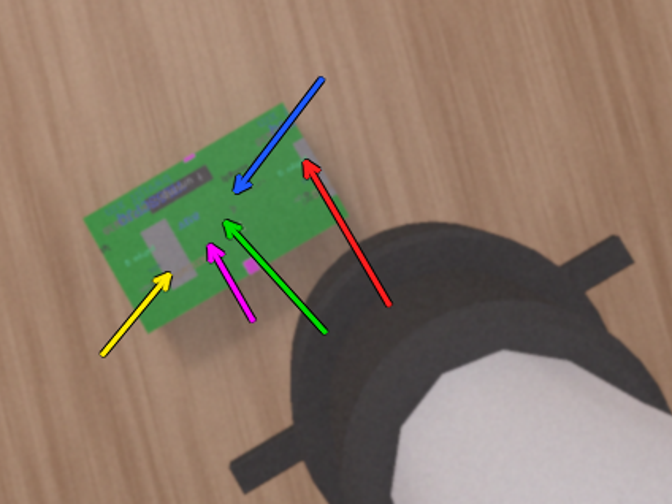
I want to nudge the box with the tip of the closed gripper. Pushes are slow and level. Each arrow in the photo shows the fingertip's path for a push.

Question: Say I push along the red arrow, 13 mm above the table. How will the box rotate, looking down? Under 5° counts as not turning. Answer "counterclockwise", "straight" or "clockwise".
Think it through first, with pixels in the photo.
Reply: The push goes from [389, 304] to [306, 162].
In the photo, it goes mostly up.
The center of mass is at [218, 215].
The push's line passes right of the center of mass.
Pushing up, right of the center of mass, turns it counterclockwise.
Answer: counterclockwise
